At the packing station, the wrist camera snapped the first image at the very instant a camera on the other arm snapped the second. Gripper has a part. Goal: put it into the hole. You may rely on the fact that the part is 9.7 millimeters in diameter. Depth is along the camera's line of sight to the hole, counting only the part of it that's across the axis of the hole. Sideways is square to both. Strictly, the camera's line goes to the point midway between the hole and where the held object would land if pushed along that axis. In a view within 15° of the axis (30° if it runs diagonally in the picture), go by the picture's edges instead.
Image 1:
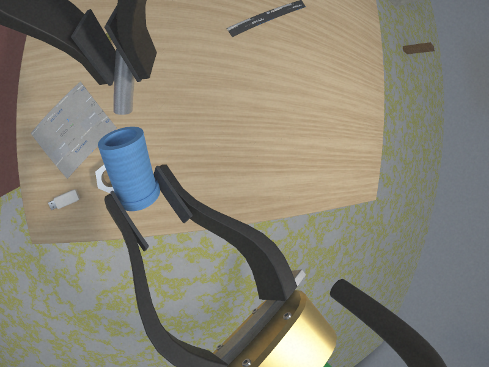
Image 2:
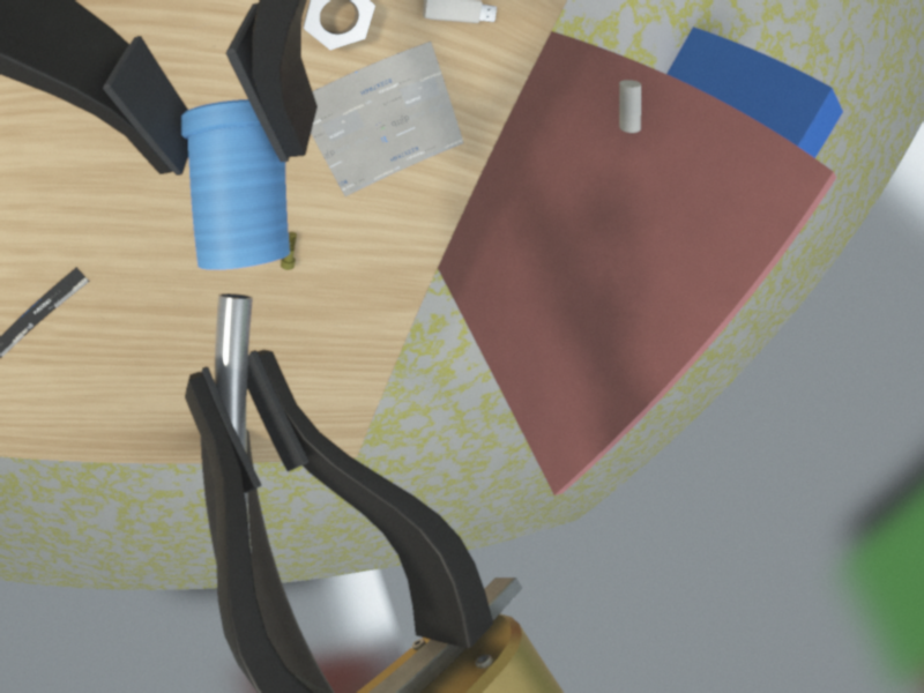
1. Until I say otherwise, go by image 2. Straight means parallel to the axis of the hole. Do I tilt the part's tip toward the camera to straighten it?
Yes.

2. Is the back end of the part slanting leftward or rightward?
It slants leftward.

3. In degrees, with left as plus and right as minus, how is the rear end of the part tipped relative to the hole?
+13°

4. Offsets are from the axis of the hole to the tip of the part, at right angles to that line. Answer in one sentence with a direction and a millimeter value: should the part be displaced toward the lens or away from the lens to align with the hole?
It should be displaced 6.2 mm toward the lens.

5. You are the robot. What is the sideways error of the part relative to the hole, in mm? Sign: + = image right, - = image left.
-3.3 mm
